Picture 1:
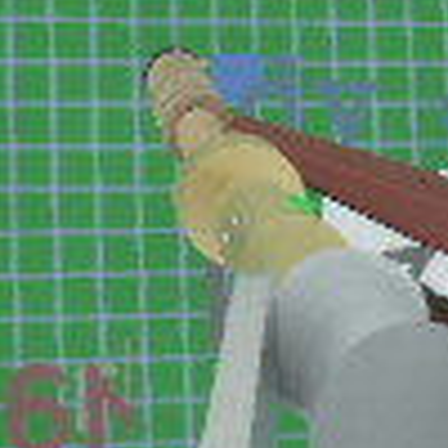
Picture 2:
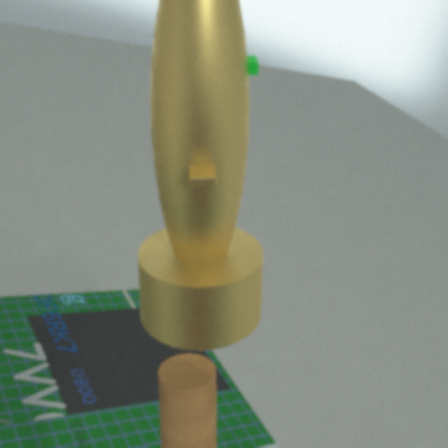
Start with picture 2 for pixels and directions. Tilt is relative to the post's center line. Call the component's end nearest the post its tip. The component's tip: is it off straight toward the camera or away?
Away, by 4°.
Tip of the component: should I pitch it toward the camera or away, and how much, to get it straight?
Toward, 4°
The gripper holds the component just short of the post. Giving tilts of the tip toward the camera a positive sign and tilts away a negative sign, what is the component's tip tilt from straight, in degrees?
-4°
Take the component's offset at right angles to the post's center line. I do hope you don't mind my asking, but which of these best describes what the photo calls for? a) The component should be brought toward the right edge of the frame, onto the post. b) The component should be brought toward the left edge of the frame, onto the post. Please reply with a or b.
b
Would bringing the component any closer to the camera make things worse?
No
